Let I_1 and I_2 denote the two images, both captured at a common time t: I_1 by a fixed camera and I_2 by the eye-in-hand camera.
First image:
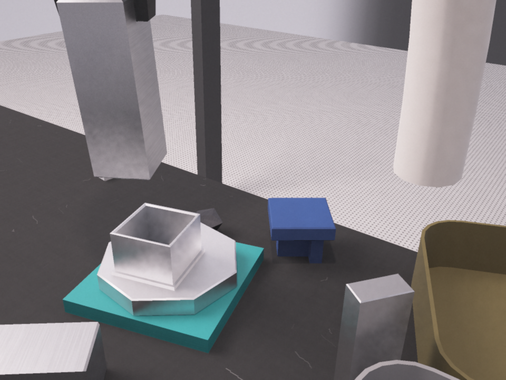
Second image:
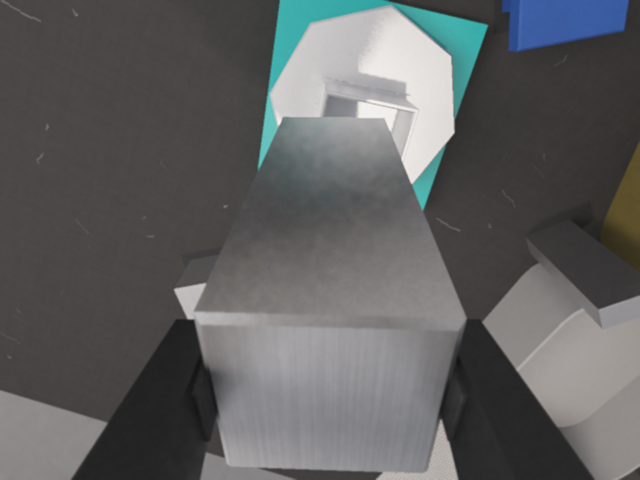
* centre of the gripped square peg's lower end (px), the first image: (132, 165)
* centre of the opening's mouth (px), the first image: (156, 223)
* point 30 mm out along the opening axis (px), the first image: (153, 185)
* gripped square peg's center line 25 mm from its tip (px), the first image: (126, 132)
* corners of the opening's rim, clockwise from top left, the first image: (114, 231), (145, 204), (195, 214), (168, 244)
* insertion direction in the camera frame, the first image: [-0.02, 0.88, 0.47]
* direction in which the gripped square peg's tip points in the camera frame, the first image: [0.02, 0.86, 0.51]
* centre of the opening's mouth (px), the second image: (360, 147)
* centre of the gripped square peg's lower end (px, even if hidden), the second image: (332, 164)
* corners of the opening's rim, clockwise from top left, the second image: (328, 95), (413, 113), (389, 193), (312, 178)
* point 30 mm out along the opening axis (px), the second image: (367, 165)
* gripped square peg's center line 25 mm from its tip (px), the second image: (332, 189)
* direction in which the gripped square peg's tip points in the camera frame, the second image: [0.04, -0.52, 0.85]
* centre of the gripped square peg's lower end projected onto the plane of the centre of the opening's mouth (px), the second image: (330, 139)
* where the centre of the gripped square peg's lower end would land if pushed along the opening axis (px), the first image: (137, 218)
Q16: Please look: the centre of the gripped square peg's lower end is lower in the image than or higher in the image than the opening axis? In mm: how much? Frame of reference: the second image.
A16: 4 mm higher
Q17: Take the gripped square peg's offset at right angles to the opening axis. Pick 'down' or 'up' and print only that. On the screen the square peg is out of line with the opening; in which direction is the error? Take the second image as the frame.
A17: up
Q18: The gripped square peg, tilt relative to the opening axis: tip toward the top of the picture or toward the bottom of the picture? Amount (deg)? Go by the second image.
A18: 3 degrees up
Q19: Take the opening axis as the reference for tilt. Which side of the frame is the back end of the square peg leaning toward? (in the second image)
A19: Left
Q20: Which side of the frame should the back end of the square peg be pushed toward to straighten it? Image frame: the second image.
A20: Right
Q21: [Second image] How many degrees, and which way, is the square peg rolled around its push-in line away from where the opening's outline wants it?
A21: 11° counterclockwise.
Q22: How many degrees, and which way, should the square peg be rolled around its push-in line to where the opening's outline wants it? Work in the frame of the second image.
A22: 11° clockwise.
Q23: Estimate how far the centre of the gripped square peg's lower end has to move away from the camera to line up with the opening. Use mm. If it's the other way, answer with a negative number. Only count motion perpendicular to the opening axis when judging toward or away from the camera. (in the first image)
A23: -9
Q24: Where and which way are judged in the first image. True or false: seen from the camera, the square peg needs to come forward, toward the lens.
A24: True
